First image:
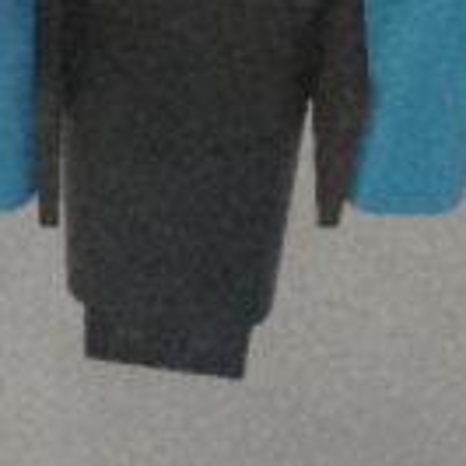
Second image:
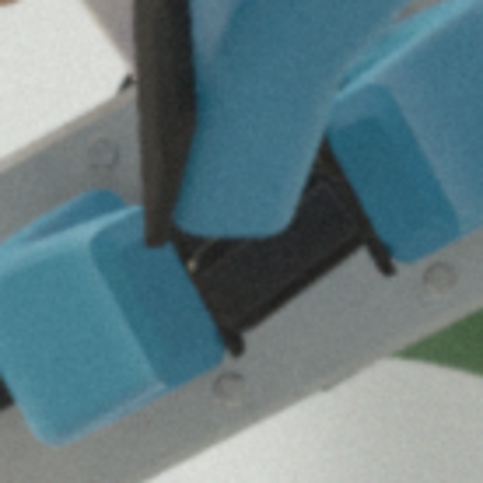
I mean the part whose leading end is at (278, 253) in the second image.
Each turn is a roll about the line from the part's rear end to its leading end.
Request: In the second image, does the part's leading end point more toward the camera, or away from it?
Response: toward

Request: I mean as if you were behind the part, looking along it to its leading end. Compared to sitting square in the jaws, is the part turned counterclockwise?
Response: no

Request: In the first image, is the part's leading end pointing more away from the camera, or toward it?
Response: away
